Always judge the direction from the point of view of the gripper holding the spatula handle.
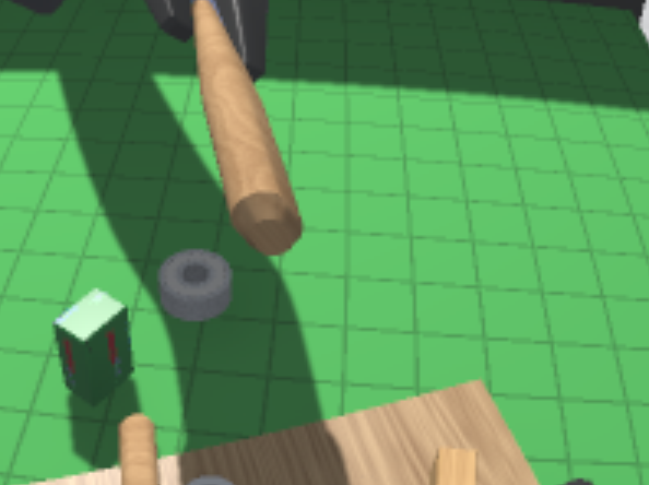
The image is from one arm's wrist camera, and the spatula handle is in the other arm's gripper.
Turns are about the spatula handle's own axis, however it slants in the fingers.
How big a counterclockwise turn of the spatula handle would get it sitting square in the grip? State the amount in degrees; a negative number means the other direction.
-16
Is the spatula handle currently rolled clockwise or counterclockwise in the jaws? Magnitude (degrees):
Counterclockwise, 16 degrees
